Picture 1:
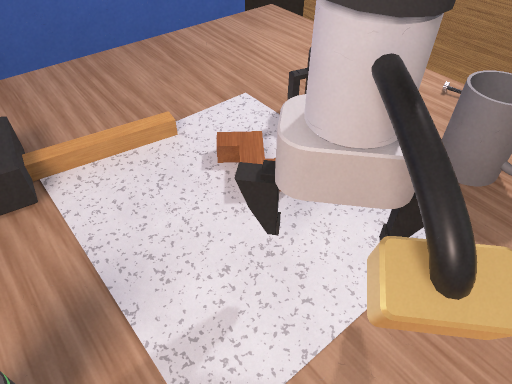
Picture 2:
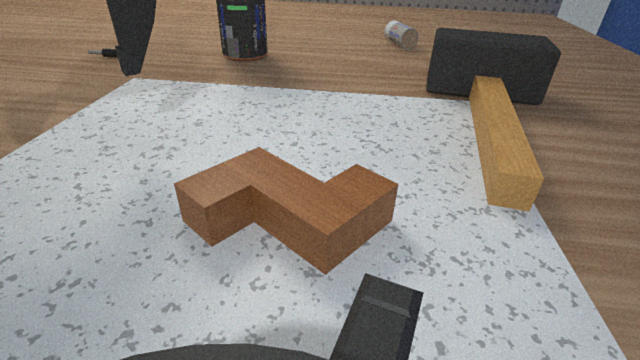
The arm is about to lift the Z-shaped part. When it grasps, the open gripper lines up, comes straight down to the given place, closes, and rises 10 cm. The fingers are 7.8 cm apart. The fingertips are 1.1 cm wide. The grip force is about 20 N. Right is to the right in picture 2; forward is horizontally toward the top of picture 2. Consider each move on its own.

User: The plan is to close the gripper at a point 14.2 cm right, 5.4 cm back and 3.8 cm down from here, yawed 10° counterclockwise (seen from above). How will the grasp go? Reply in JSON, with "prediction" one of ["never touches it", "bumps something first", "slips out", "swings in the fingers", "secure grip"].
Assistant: {"prediction": "secure grip"}

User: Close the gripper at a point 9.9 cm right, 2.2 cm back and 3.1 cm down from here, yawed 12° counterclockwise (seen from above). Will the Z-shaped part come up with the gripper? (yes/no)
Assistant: no

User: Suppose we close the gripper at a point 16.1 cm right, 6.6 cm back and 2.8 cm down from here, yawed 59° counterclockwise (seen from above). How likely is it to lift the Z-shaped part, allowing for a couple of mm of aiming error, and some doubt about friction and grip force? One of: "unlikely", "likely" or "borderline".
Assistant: borderline

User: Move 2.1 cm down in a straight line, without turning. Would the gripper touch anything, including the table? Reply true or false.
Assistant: false

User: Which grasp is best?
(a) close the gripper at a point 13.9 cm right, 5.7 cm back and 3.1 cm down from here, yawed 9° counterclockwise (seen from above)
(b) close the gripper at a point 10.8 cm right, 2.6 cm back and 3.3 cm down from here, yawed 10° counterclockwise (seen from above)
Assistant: (a)

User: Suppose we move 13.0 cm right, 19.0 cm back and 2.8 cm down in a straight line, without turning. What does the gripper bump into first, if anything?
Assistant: The mug

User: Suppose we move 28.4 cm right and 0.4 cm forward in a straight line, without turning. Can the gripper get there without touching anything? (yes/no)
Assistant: yes

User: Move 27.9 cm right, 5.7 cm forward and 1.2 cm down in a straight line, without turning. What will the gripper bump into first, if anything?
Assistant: Nothing

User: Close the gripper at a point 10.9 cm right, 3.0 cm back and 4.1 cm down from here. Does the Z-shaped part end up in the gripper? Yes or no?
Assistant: No

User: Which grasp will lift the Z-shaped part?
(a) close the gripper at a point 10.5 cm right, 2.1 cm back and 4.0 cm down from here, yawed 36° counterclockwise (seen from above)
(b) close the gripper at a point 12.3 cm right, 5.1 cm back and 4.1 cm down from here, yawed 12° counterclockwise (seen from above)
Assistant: (b)

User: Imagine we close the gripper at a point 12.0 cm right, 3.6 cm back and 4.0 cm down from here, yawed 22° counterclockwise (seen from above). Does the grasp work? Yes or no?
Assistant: No

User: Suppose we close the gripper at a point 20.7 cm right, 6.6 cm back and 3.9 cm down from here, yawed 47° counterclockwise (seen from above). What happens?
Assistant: The fingers miss it, and close on air.
